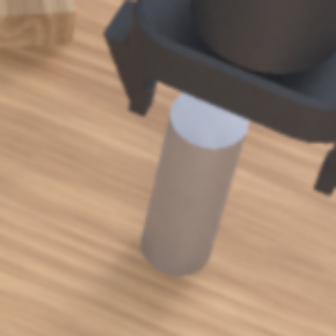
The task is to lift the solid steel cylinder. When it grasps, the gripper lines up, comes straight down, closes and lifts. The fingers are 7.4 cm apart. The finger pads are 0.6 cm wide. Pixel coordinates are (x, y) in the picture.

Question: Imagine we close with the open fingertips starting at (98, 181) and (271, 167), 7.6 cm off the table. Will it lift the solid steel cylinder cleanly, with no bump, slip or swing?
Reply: No
